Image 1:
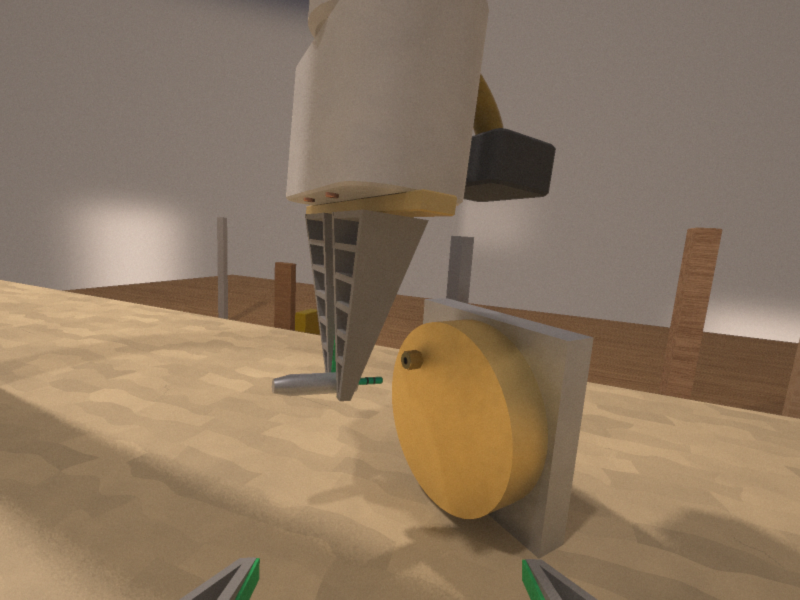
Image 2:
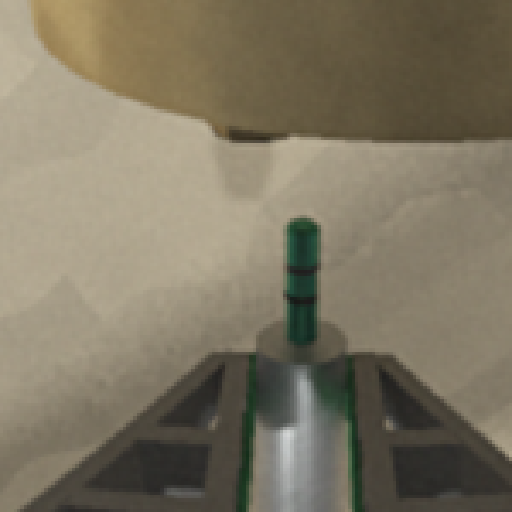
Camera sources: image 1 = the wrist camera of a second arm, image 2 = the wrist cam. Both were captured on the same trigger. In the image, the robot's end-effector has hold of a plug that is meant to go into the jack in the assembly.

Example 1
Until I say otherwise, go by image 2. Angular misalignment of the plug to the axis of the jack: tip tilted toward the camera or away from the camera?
Away
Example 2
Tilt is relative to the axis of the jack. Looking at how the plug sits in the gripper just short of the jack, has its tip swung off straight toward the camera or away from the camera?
Its tip has swung 3° away from the camera.
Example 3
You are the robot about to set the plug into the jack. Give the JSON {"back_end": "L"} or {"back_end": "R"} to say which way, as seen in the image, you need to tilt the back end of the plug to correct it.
{"back_end": "R"}
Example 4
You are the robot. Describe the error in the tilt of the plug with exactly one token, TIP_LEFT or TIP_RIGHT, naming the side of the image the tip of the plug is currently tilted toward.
TIP_RIGHT
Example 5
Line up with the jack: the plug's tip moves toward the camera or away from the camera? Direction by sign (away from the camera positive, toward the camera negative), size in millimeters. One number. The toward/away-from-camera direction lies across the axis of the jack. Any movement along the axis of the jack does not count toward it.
-7.0
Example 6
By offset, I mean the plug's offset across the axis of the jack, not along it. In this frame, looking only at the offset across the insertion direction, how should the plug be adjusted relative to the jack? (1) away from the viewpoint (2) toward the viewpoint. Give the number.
2
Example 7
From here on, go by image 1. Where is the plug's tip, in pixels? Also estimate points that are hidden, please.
(382, 380)
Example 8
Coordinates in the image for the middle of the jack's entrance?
(405, 360)
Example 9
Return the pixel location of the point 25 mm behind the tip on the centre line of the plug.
(331, 382)
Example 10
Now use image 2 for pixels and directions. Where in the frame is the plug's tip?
(302, 222)
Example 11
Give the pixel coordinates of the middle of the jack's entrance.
(260, 122)
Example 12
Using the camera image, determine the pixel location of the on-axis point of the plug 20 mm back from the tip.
(301, 386)
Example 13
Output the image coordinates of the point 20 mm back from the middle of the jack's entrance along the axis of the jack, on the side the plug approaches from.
(280, 310)
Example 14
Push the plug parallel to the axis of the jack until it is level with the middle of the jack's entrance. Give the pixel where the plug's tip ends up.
(290, 89)
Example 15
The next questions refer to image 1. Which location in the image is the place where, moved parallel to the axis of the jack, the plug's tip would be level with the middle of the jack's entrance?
(407, 376)
